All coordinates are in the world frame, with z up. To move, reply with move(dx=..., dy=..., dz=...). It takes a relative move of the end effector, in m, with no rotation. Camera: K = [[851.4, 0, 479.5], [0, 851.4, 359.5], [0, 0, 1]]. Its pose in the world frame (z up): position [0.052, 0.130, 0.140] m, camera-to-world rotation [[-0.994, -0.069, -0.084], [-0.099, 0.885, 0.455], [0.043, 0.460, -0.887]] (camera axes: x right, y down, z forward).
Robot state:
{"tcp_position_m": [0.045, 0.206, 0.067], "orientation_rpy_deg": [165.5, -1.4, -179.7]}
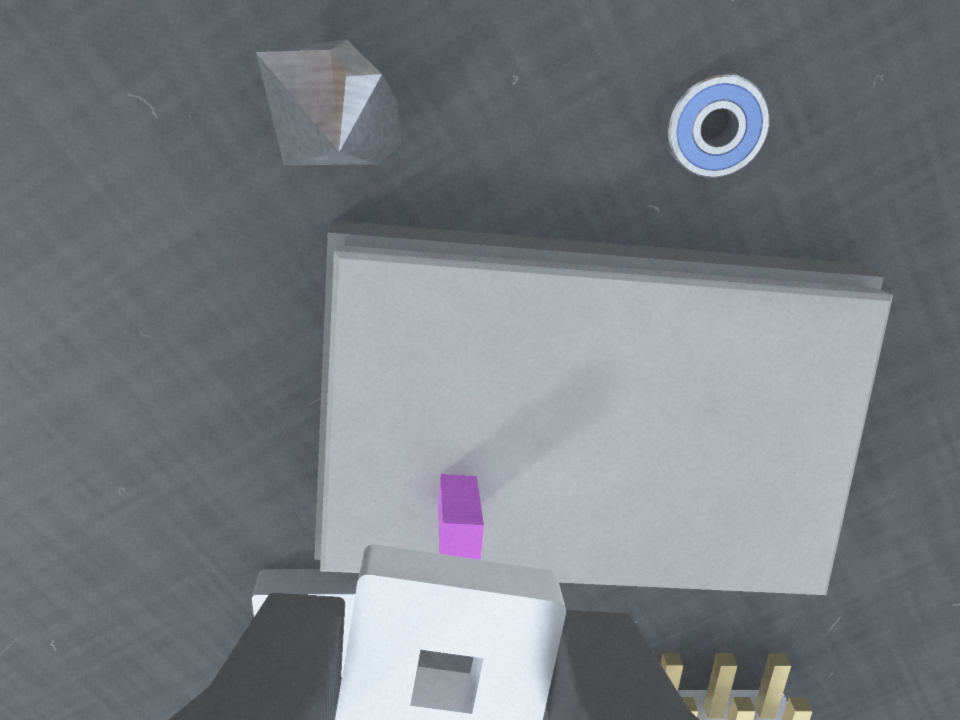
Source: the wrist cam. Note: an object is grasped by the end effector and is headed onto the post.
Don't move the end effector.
move(dx=0.000, dy=0.000, dz=0.000)
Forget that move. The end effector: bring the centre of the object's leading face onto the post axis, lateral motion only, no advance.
move(dx=-0.003, dy=-0.001, dz=0.000)
